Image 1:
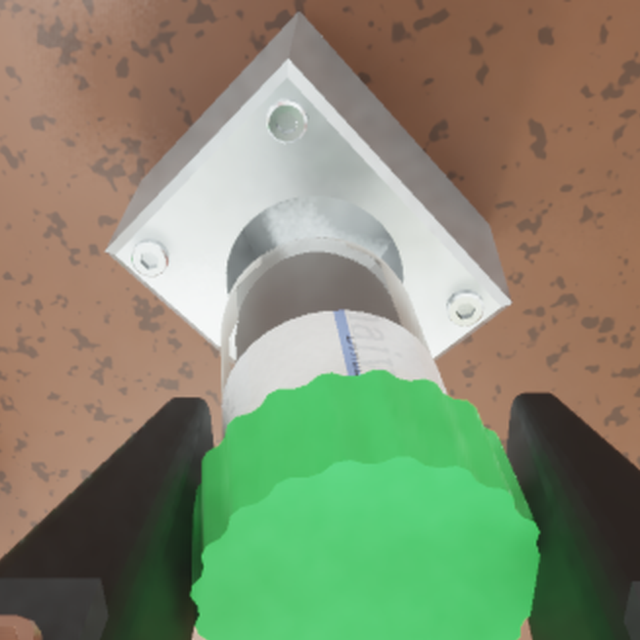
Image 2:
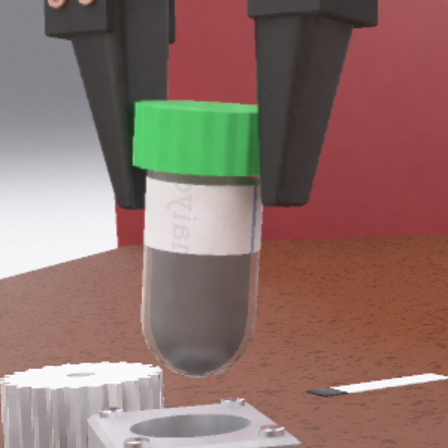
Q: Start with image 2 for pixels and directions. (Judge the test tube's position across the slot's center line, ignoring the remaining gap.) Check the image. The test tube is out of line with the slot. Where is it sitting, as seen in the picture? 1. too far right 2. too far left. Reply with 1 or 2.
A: 1
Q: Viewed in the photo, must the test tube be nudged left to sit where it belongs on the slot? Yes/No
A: Yes
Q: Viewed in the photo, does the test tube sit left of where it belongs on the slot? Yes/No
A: No
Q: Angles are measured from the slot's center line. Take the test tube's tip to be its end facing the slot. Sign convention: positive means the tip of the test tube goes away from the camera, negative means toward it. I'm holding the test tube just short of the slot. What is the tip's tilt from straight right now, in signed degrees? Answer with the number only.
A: 5
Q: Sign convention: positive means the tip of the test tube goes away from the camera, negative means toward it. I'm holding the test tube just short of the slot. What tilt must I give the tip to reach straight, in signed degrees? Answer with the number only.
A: -5
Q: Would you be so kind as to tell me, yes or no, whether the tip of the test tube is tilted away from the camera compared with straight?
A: Yes
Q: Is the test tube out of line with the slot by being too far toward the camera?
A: No
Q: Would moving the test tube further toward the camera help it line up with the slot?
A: Yes
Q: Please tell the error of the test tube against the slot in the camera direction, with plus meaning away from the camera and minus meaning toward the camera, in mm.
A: +3.3 mm
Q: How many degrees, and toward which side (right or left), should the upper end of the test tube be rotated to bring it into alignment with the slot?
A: 6° to the left
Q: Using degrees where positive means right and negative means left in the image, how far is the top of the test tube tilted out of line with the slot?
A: 6°
